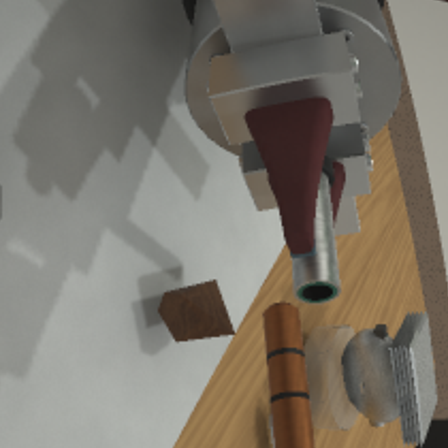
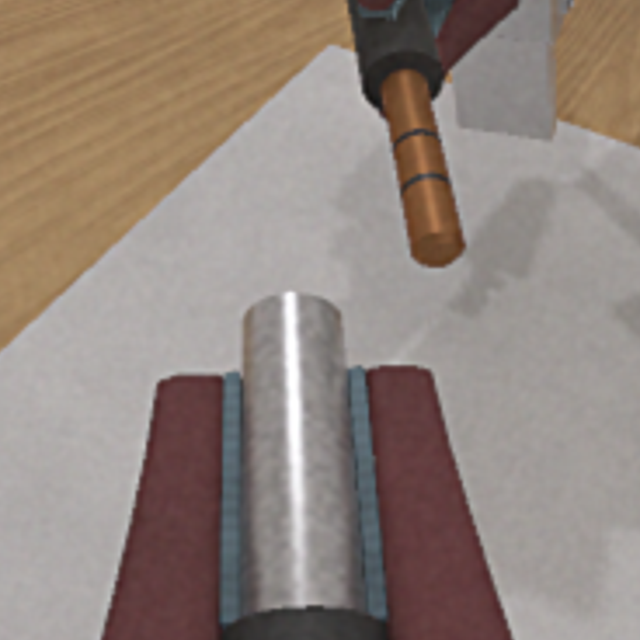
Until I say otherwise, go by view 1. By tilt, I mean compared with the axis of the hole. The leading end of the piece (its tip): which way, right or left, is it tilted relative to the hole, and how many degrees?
Left, 3°

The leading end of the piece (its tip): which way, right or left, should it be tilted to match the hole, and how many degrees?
Right, 3°

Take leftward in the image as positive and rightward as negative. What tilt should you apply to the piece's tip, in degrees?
-3°

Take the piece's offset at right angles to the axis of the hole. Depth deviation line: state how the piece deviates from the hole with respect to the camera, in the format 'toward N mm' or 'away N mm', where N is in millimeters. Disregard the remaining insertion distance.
toward 15.9 mm

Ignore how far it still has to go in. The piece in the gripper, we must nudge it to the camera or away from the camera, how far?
Away from the camera, 15.9 mm.

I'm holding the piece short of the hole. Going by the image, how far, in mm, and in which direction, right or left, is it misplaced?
7.2 mm, left
